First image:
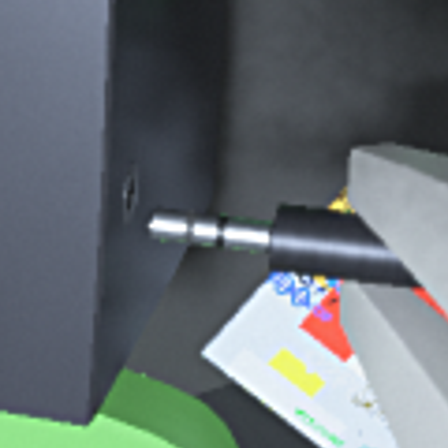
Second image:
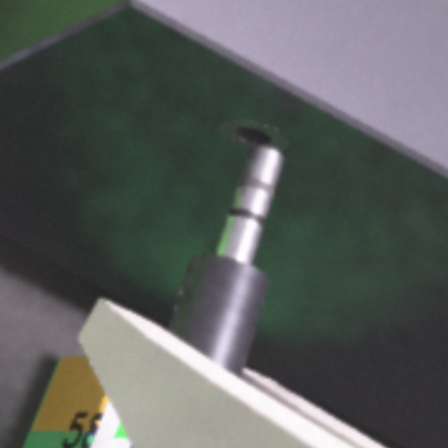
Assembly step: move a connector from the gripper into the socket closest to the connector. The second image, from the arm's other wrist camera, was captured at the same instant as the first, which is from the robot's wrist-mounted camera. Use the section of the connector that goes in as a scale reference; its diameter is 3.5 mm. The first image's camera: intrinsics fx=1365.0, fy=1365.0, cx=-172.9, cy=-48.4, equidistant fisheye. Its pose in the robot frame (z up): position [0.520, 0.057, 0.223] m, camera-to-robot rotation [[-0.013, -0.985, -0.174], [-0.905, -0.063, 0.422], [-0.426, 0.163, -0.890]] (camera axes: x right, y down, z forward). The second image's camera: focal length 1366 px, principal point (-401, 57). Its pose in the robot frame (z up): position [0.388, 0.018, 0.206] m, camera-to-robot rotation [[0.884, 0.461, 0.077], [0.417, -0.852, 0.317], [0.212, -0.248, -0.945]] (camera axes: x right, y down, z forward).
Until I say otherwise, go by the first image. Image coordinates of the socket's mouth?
(130, 194)
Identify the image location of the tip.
(150, 222)
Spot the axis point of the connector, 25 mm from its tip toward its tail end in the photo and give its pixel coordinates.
(374, 249)
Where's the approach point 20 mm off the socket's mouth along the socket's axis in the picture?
(303, 212)
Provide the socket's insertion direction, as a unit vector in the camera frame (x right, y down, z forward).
[-0.90, -0.06, 0.42]
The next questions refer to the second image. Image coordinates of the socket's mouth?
(252, 135)
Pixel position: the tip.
(266, 150)
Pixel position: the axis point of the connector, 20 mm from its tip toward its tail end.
(212, 324)
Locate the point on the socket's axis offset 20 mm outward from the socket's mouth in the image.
(202, 302)
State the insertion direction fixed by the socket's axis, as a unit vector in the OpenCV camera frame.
[0.42, -0.85, 0.32]
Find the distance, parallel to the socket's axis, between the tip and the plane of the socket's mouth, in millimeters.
3.5 mm
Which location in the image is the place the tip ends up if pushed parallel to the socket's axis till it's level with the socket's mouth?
(275, 121)
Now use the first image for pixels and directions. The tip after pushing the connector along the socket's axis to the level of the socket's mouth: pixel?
(119, 218)
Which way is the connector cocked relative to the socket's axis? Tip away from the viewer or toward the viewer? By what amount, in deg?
toward, 0.2°
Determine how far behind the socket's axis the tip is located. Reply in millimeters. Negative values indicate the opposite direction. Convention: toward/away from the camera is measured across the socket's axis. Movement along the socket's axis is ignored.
-4.3
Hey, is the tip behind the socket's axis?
no
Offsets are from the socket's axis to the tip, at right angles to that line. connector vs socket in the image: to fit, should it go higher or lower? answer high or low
high
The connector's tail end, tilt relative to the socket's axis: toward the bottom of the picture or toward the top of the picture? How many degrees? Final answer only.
down, 0.5°
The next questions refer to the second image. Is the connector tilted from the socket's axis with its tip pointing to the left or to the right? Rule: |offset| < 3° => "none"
none
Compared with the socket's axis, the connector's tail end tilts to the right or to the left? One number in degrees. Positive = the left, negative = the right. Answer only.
+0.5
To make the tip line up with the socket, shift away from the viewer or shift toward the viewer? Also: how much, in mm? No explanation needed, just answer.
away, 4.9 mm
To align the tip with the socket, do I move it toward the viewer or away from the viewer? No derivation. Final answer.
away
